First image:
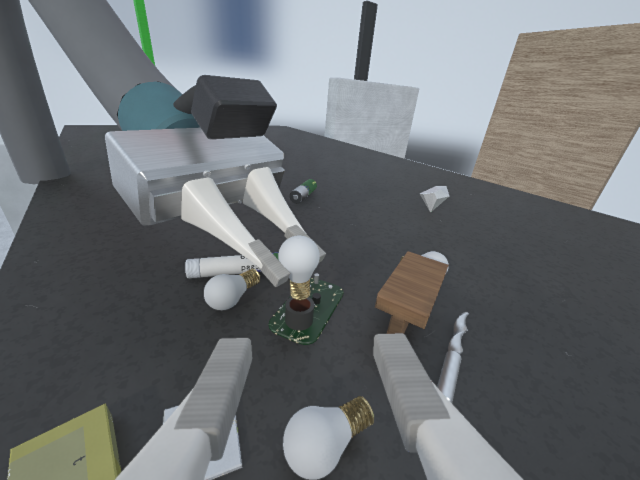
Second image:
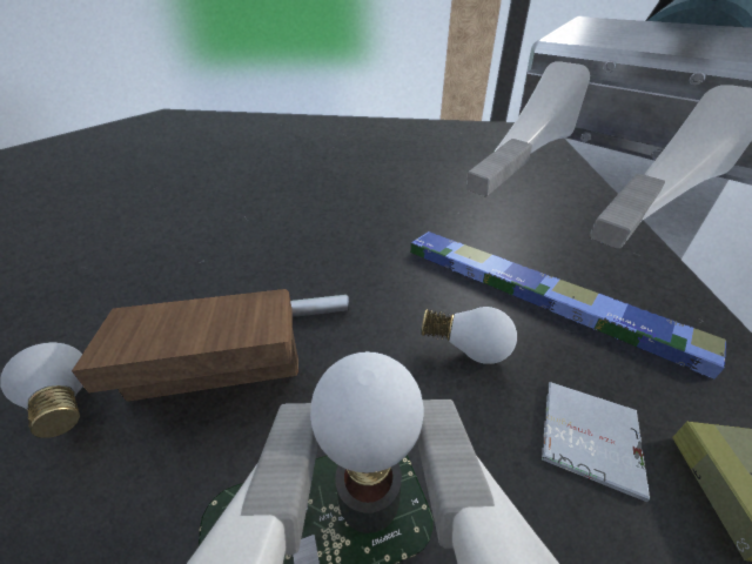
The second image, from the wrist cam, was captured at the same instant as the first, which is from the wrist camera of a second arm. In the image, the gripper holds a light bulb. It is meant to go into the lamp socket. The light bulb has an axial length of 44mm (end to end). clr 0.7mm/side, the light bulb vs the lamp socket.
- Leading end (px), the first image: (300, 294)
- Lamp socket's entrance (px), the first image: (300, 304)
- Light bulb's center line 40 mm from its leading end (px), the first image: (298, 242)
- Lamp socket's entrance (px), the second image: (368, 475)
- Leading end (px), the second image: (368, 461)
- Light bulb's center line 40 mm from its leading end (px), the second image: (366, 387)
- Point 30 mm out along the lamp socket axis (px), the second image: (366, 420)
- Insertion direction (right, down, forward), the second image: [0.00, 0.81, 0.58]
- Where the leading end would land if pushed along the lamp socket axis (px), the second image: (368, 475)
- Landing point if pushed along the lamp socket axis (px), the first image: (299, 304)
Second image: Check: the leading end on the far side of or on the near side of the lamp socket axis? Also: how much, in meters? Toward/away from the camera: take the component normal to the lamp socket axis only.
0.0000 m
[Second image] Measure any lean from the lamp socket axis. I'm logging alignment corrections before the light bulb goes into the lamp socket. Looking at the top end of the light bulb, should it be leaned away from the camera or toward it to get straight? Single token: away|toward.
away
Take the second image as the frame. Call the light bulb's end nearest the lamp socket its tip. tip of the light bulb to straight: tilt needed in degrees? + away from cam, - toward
-5.5°
